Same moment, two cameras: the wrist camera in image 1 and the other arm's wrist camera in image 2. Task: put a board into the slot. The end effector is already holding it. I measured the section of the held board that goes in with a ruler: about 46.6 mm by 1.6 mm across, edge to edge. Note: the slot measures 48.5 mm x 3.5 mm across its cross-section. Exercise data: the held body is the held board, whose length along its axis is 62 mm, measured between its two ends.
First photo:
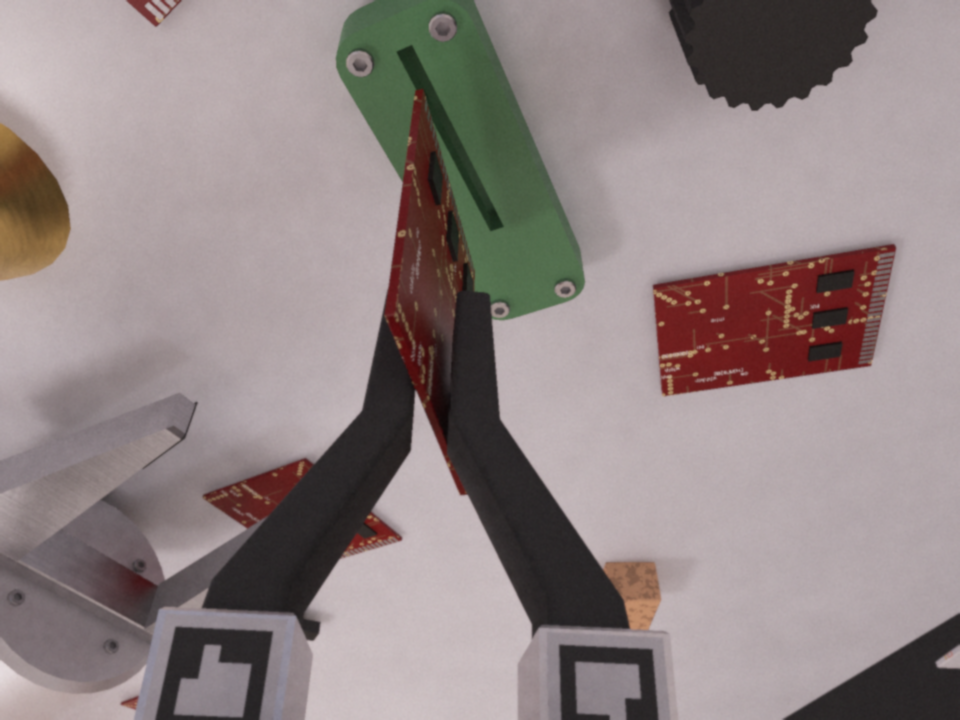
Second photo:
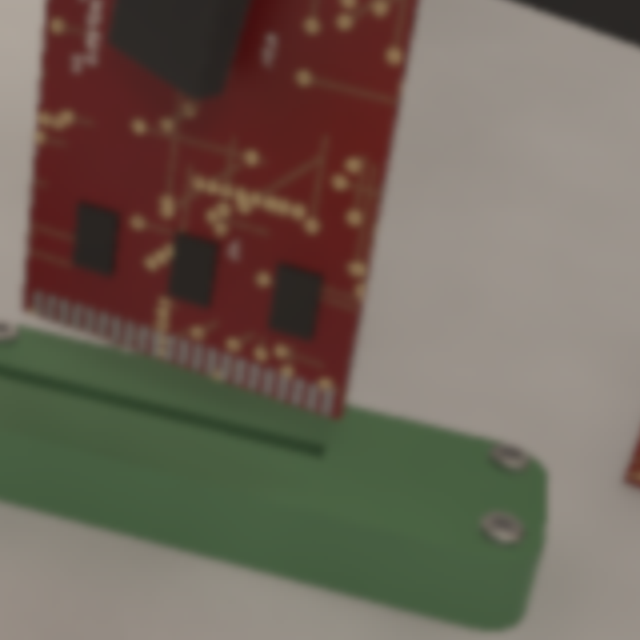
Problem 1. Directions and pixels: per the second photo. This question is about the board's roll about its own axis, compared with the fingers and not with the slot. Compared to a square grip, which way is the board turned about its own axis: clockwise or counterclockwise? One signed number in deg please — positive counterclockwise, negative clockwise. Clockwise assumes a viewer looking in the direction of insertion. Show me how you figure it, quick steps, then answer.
Across its leading end, its midline runs from (26,310) to (338,418)
Square in the fingers, that would run from (56,295) to (312,439)
So it's rolled about 17° counterclockwise
Answer: +17
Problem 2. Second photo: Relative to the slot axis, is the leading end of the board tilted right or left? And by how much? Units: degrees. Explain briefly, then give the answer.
Leading end at (175,362)
30 mm back along its center line: (202,150)
If it were straight, that would be at (206,148)
The difference has a component of 4.0 px left
At about 8.13 px/mm, that's 4.0 / 8.13 = 0.5 mm
Its rear end leans asin(0.5 / 30) = 1° that way, so its leading end points right
Answer: 1° right
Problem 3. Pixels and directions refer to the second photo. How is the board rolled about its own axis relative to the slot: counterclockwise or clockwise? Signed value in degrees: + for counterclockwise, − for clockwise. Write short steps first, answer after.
Across its leading end, its midline runs from (26,310) to (338,418)
Matched to the slot, that would run from (12,324) to (347,402)
So it's rolled about 11° clockwise
Answer: -11
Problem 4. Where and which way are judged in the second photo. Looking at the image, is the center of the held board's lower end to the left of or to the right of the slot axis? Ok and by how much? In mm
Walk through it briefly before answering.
Leading end at (175,362), slot at (150,408)
Gap along the axis ≈ 9.4 mm
Pushed straight in, it lands at (166,424)
Its miss has a component of 18.3 px right
Scale that way ≈ 7.43 px/mm
Offset = 18.3 / 7.43 = 2.5 mm
Answer: 2.5 mm right
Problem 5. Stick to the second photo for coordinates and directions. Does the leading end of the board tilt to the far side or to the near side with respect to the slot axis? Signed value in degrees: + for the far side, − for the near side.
+1
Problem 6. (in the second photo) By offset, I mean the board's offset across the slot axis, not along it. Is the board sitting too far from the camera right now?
No
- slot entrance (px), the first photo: (455,147)
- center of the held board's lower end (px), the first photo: (448,188)
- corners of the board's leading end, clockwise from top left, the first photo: (415,91), (423,90), (474,268), (467,269)
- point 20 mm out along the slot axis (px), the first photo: (454,203)
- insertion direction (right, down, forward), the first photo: [-0.01, -0.74, 0.67]
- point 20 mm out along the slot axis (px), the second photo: (169,275)
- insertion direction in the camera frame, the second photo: [-0.12, 0.92, 0.38]
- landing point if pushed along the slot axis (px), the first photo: (448,163)
